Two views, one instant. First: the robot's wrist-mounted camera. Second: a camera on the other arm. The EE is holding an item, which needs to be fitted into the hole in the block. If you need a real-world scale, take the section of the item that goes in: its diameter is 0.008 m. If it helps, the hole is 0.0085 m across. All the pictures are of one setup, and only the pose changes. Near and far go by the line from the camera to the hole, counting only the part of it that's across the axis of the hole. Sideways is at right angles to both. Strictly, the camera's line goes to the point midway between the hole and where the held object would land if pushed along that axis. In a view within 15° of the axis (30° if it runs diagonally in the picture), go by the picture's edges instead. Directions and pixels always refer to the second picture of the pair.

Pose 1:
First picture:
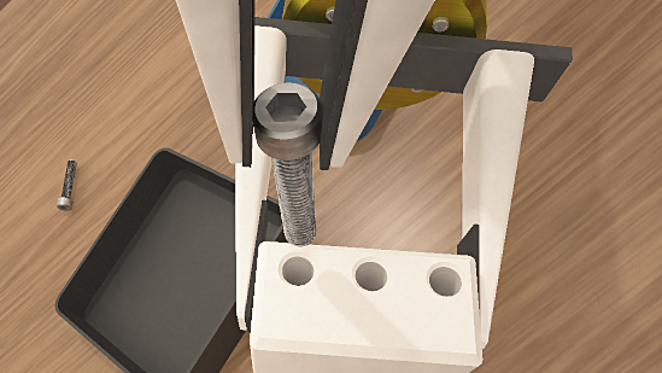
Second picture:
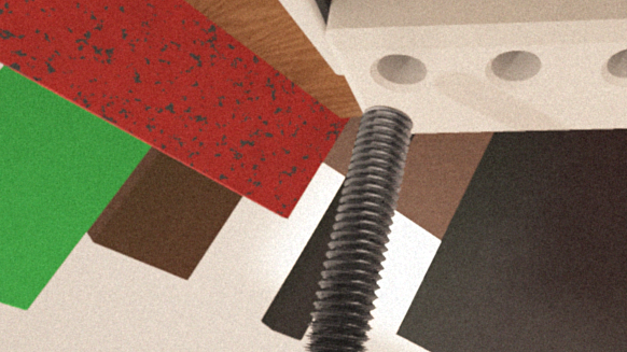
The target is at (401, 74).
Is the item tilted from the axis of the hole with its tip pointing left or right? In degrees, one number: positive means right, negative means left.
+6
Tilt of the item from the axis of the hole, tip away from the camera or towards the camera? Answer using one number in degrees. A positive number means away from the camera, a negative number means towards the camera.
-1
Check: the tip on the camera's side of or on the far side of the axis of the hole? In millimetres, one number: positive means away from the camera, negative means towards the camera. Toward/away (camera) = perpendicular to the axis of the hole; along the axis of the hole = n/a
-4.3
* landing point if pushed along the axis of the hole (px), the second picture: (394, 57)

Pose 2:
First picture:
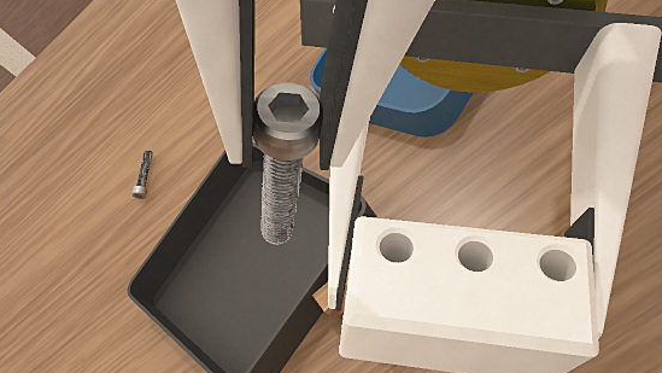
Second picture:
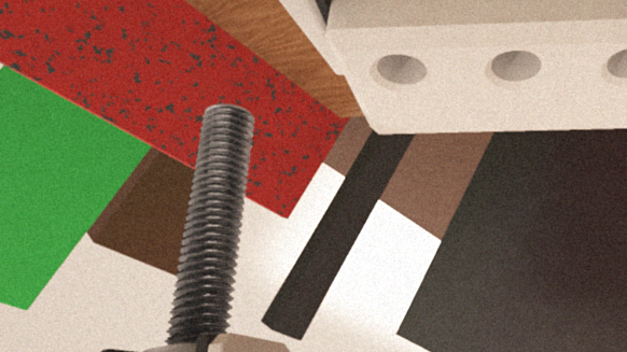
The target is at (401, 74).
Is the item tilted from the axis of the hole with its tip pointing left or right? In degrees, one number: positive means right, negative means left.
-6
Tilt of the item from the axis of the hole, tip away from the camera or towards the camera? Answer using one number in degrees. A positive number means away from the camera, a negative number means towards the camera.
+3
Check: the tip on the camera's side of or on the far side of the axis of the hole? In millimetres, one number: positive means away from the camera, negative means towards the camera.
+15.3
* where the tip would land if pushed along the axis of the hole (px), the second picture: (237, 88)

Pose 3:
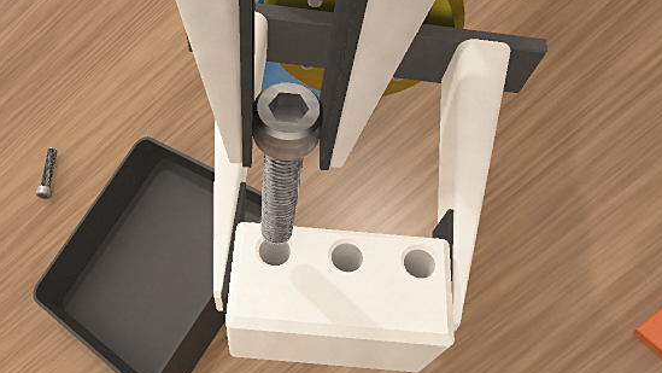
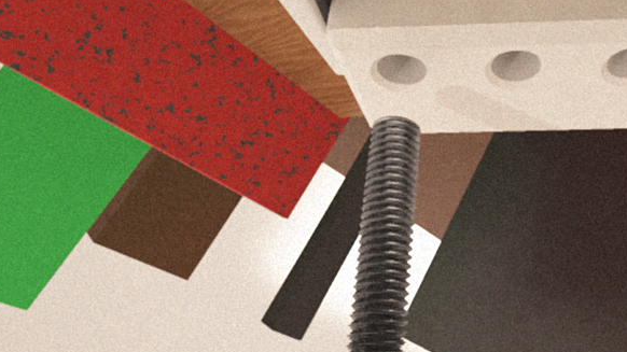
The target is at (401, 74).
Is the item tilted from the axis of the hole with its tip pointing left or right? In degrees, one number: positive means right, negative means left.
0
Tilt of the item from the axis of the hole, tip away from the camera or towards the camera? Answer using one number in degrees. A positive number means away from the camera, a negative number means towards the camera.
0
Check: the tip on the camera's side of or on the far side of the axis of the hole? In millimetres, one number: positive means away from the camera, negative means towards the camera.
0.0
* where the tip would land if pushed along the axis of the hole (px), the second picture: (401, 74)

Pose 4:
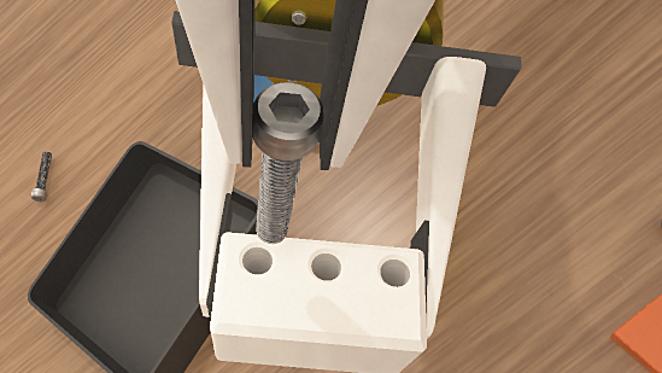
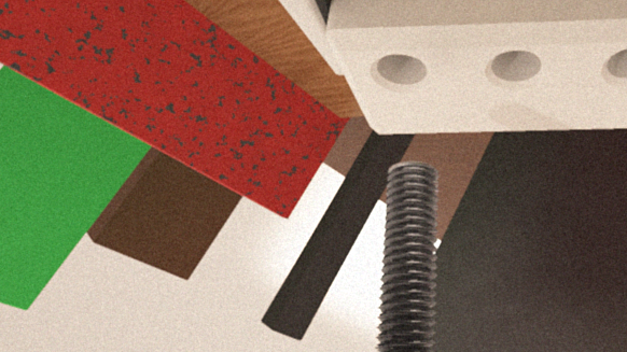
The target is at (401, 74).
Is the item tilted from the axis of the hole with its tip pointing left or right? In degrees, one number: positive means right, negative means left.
-1
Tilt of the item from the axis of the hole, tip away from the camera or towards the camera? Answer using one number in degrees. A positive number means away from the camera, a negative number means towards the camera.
0
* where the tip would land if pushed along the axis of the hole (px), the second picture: (420, 75)

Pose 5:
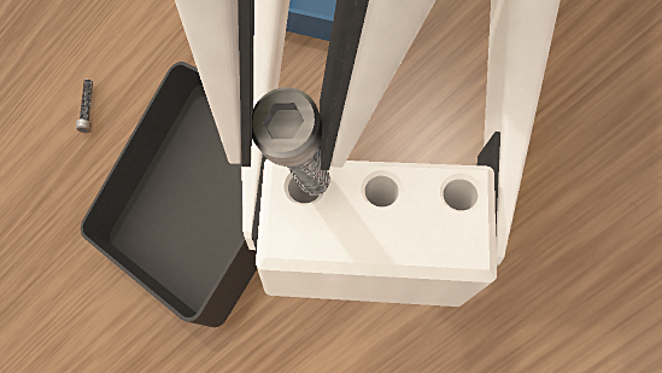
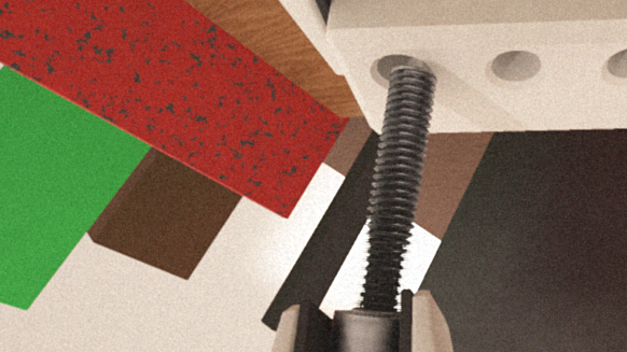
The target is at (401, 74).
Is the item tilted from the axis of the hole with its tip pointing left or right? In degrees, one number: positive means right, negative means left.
+4
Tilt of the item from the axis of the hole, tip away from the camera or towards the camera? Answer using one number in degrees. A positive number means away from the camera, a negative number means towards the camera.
-14
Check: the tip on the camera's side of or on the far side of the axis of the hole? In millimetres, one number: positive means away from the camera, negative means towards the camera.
-1.8
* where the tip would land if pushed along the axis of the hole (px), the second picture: (414, 69)

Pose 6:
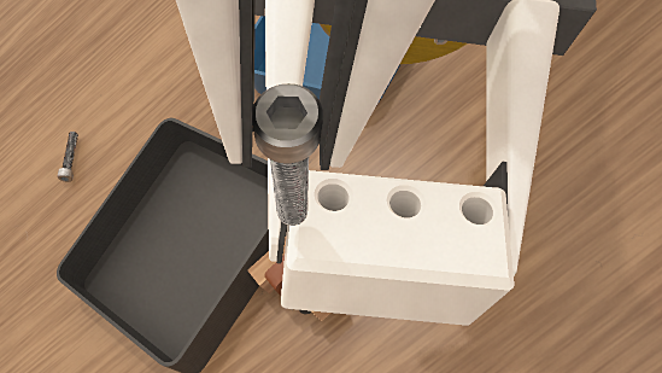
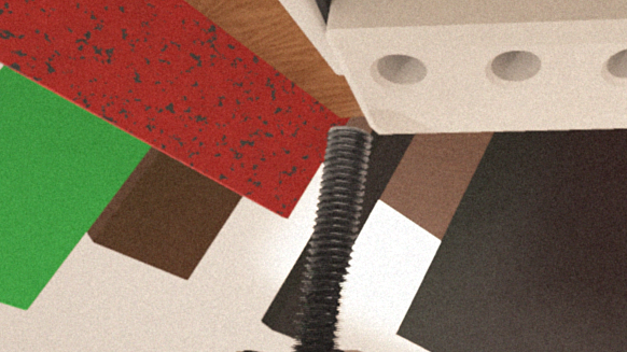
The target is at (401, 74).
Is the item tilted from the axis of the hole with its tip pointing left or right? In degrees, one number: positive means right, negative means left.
+2
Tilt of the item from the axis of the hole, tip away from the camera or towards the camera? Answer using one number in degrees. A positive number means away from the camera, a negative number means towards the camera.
-10
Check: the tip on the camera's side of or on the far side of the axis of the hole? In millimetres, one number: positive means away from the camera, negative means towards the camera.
+12.4
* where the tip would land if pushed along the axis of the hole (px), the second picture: (354, 107)
